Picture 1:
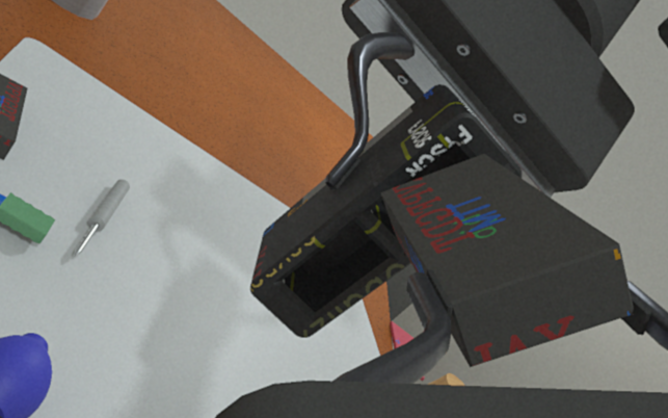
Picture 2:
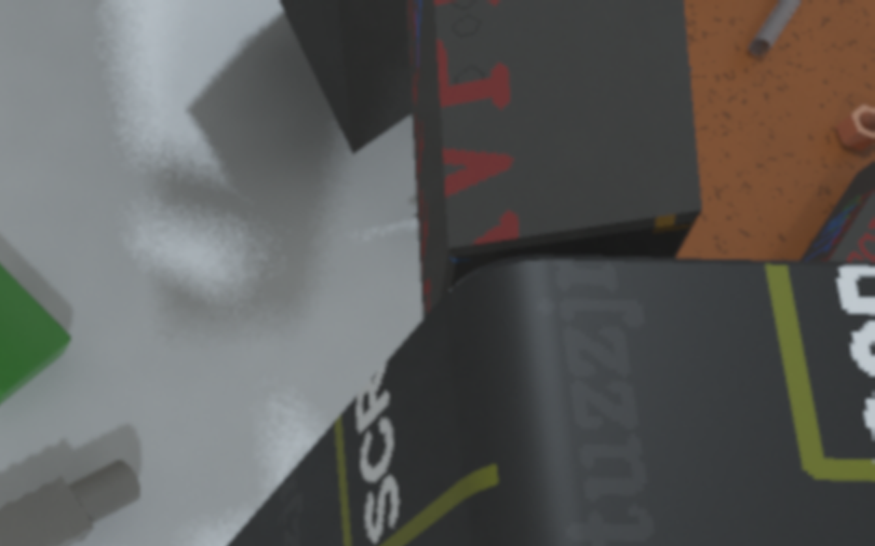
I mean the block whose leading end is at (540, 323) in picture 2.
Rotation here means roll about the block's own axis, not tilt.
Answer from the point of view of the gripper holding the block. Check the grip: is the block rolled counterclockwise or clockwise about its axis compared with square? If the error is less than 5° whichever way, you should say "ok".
counterclockwise

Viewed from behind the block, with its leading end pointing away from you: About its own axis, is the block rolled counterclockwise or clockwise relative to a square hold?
counterclockwise
